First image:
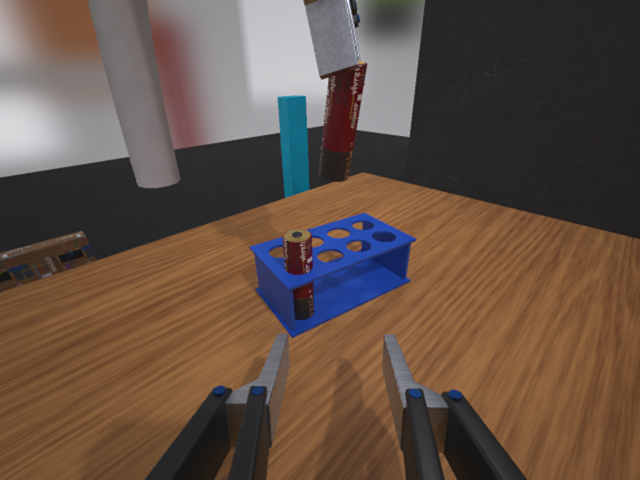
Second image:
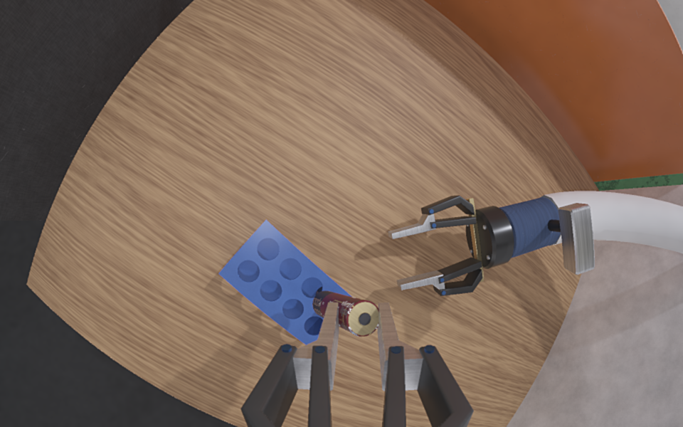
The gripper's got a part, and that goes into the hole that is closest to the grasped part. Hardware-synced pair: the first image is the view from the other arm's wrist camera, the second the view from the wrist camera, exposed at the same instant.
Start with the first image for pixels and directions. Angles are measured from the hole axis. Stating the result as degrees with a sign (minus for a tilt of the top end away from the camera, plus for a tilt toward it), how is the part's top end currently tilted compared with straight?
+8°

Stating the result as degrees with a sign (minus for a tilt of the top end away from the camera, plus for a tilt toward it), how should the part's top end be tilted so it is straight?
-8°

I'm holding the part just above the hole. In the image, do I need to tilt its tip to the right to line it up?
Yes

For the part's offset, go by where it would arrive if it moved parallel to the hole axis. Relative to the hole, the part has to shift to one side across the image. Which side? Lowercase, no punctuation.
left
